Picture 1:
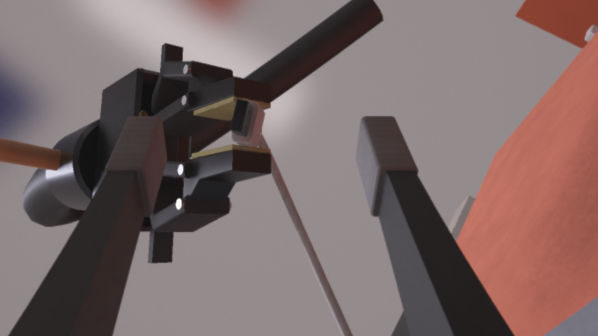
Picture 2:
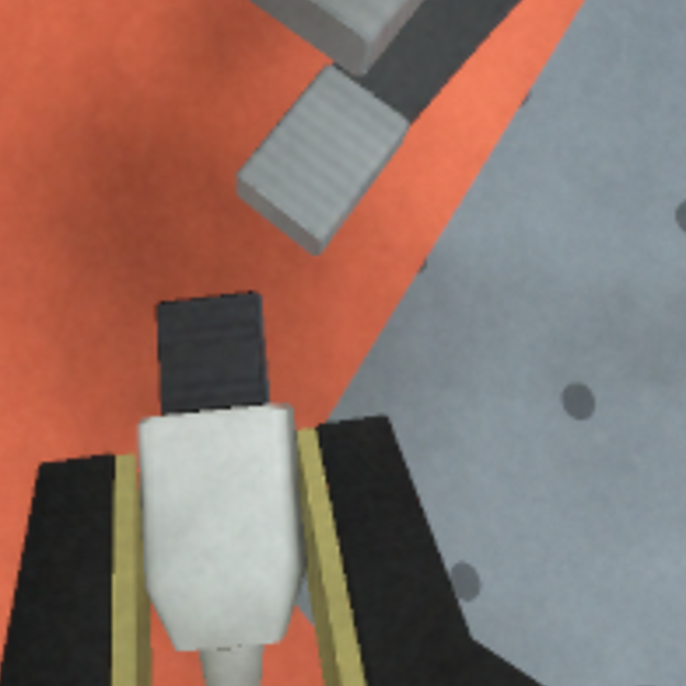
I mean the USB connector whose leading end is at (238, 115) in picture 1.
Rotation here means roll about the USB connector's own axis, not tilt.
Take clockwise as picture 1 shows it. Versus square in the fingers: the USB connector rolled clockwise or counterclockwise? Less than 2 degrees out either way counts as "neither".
Clockwise
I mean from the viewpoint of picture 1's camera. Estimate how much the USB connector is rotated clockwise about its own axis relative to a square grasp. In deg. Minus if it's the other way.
12
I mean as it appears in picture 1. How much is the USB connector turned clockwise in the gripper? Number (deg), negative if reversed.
12
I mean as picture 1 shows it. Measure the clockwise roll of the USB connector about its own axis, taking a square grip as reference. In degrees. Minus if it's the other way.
12
